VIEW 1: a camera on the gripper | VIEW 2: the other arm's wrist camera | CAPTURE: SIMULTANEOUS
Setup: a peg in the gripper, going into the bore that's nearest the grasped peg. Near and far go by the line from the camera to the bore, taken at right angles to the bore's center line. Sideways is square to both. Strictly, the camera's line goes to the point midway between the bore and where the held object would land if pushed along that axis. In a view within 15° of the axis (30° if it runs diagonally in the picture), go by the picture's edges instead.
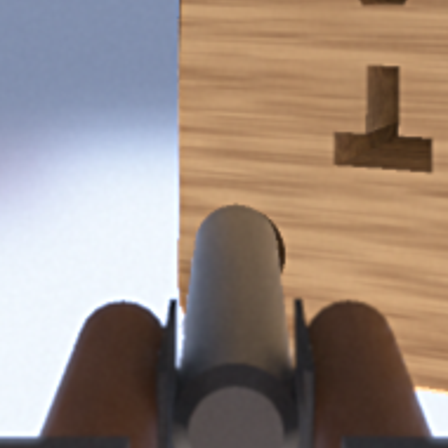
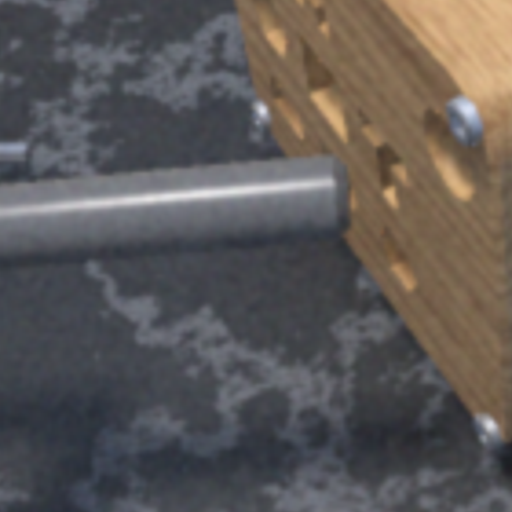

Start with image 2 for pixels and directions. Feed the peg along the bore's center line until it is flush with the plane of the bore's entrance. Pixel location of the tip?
(433, 157)

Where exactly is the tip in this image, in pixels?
(349, 196)

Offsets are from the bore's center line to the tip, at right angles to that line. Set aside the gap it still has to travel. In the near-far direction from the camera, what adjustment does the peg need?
Move it nearer the camera.

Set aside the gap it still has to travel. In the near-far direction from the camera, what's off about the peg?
It's too far from the camera.

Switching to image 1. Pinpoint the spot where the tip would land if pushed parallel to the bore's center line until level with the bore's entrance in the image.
(272, 225)

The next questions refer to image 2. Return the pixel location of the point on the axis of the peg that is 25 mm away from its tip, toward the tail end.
(179, 211)

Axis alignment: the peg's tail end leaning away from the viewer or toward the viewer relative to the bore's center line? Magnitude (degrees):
17° away

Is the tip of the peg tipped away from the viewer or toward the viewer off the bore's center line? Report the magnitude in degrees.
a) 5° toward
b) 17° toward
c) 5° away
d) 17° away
b

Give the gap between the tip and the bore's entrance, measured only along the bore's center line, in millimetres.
14.1

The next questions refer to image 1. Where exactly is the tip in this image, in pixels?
(235, 242)

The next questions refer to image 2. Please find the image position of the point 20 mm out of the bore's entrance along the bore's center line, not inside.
(323, 211)

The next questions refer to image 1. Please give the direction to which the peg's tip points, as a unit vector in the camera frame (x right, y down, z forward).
[0.00, 0.00, 1.00]

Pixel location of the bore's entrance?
(245, 251)

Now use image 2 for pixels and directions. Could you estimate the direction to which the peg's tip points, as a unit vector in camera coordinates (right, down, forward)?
[0.99, -0.09, 0.07]

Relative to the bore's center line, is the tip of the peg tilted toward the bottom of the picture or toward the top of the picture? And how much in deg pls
20° down

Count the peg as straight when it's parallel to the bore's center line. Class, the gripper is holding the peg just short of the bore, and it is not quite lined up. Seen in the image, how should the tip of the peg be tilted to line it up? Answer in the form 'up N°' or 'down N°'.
up 20°

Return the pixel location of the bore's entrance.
(447, 154)
